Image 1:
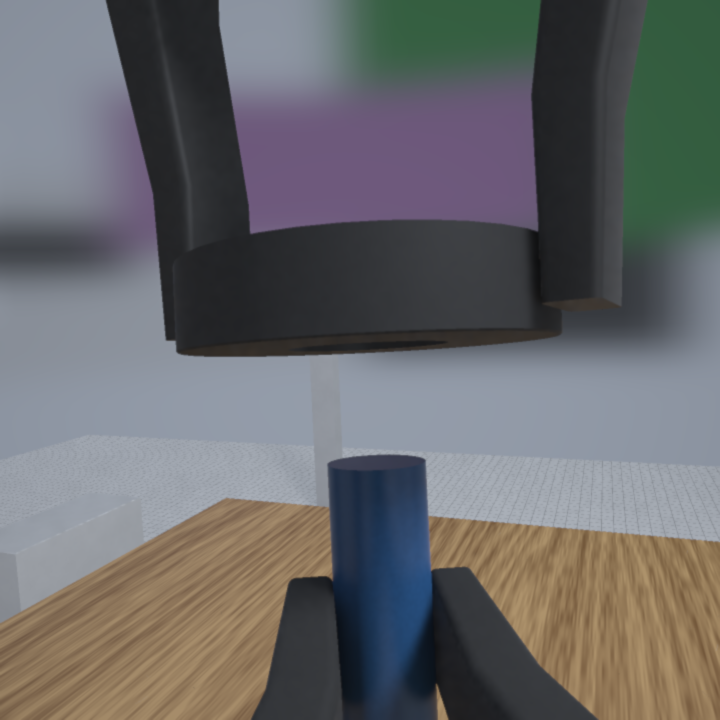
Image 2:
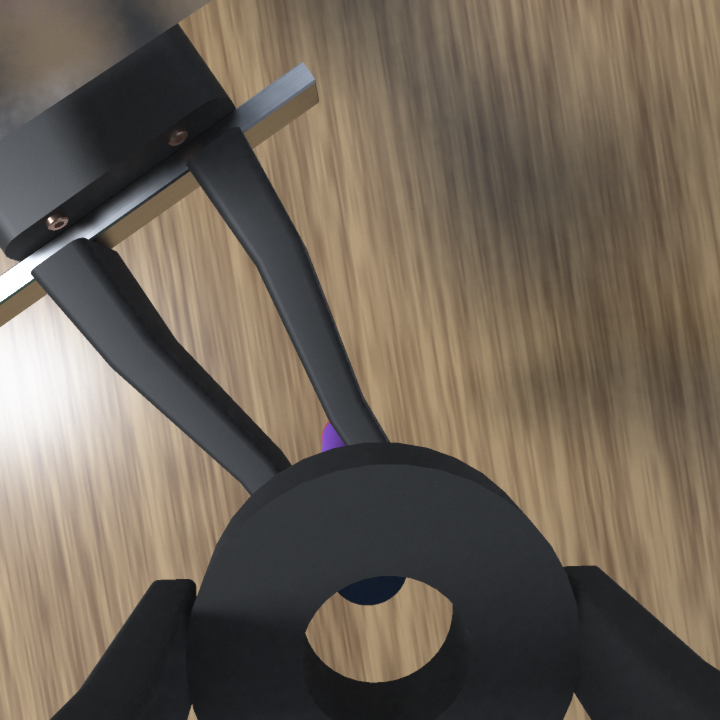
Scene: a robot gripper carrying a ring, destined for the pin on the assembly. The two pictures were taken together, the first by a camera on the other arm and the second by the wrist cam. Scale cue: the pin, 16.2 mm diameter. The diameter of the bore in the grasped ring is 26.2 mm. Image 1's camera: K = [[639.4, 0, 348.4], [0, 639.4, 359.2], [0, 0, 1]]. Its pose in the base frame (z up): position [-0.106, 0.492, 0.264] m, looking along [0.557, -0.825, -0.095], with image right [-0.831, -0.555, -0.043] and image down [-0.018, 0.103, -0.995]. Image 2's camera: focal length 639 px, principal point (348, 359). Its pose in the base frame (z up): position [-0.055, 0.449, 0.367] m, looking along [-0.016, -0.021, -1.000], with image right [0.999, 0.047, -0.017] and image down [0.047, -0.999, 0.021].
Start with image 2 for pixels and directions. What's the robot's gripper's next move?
It's lined up and straight, so push it straight on.
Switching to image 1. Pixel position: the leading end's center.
(367, 346)
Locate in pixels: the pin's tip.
(376, 461)
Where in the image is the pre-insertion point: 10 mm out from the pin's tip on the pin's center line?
(373, 401)
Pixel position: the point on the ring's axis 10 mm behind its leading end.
(364, 285)
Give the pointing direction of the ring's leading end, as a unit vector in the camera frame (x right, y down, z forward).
[0.05, 1.00, -0.03]
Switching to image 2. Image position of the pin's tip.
(368, 567)
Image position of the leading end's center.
(377, 612)
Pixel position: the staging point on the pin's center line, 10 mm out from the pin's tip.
(372, 590)
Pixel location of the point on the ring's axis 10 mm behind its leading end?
(384, 644)
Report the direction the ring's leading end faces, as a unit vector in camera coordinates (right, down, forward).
[-0.05, -0.12, 0.99]
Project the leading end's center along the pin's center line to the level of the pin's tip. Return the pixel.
(370, 565)
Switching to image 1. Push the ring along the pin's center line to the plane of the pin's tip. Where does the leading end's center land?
(373, 462)
